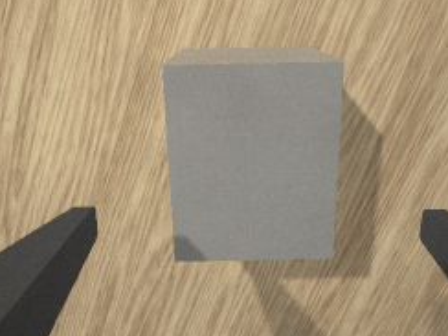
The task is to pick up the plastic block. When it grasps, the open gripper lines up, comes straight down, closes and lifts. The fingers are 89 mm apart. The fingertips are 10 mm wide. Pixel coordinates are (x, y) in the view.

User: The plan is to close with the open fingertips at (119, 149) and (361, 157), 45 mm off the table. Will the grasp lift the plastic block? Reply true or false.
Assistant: true
